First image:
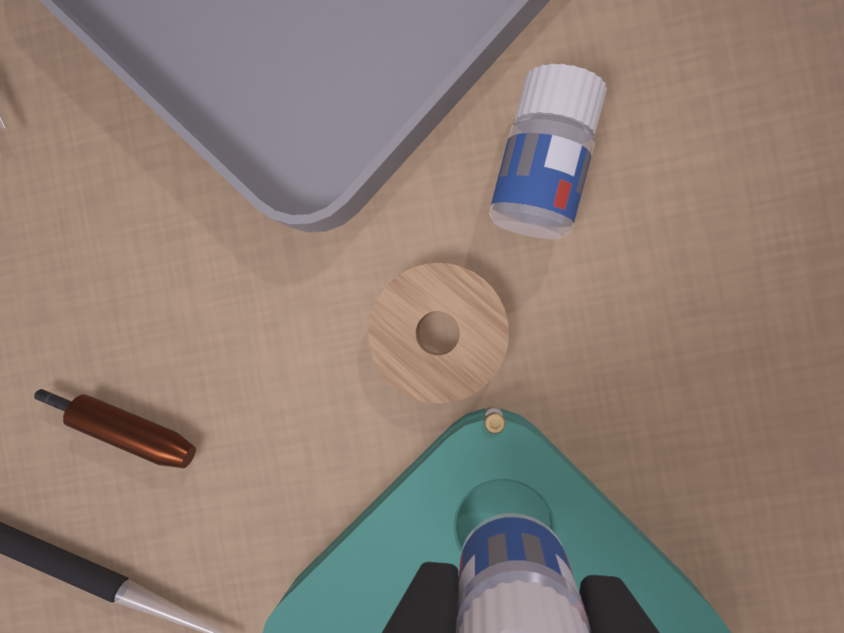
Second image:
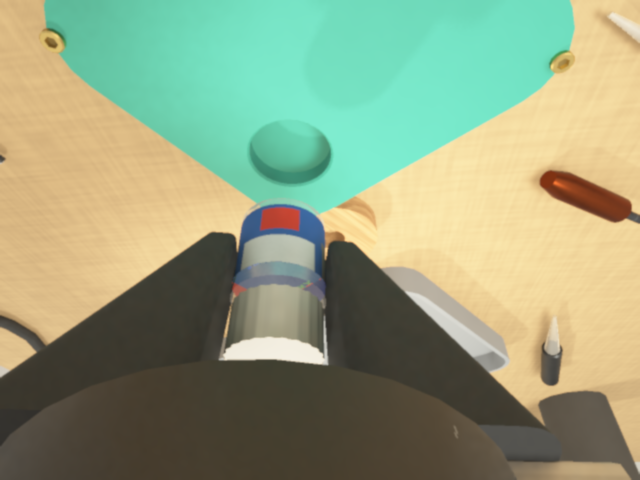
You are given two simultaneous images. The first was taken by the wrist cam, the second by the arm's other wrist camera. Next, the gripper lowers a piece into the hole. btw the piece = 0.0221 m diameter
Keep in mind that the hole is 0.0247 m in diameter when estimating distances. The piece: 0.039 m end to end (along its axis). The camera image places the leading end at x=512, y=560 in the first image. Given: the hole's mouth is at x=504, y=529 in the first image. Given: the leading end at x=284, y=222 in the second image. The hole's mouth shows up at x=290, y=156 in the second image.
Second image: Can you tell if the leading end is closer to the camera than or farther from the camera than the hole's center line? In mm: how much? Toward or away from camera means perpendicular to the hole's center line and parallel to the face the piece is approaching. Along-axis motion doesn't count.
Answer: farther, 3 mm
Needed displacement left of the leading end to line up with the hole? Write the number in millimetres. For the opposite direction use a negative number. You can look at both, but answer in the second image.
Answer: 0
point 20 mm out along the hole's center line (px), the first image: x=508, y=565
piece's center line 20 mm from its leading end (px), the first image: x=520, y=617
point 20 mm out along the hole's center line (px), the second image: x=287, y=204
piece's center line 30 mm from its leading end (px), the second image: x=277, y=321
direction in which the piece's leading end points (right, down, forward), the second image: [0.00, -0.76, 0.65]
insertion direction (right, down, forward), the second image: [0.00, -0.79, 0.62]
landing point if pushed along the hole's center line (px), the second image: x=288, y=163
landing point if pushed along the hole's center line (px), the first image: x=506, y=517
